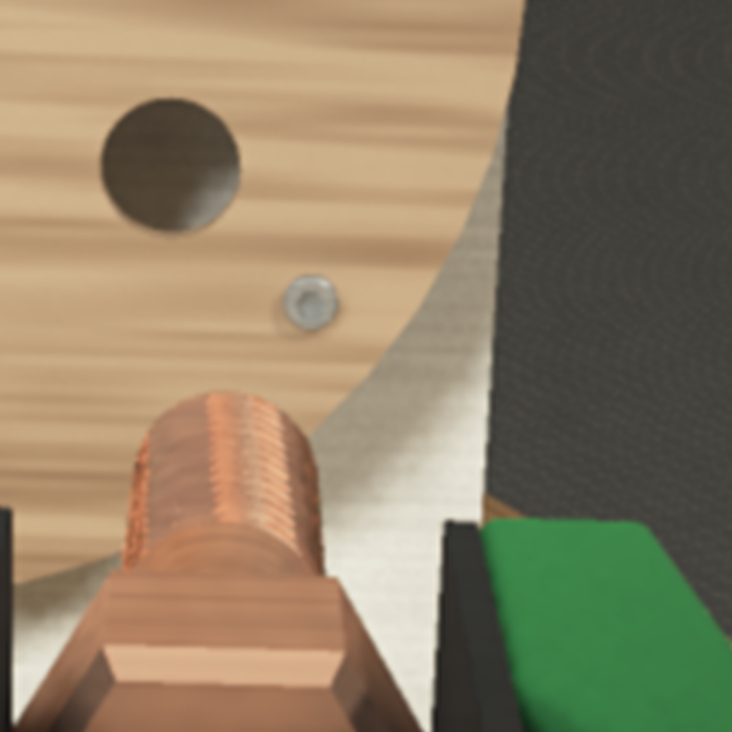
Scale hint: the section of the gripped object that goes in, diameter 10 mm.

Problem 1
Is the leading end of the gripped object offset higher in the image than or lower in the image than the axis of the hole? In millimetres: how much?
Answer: 1.5 mm higher

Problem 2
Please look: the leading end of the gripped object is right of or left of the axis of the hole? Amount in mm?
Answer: 5.3 mm right

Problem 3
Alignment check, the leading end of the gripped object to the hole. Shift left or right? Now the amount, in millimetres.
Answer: 5.3 mm left

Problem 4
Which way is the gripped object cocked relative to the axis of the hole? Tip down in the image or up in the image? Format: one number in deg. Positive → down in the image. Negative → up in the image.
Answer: 1

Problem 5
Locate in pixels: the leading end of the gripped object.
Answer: [224, 476]

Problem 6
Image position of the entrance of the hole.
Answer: [170, 168]

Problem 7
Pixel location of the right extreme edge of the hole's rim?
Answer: [241, 168]

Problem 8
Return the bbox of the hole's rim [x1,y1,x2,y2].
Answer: [99, 97, 241, 238]

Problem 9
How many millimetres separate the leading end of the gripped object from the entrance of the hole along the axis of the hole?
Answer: Can't tell exactly when looking along the axis: probably 75 to 99 mm. A side view would help.

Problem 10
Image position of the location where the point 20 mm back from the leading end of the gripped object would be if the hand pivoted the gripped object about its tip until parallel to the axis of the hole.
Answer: [220, 613]

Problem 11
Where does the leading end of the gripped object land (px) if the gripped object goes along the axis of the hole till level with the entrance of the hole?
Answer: [235, 149]
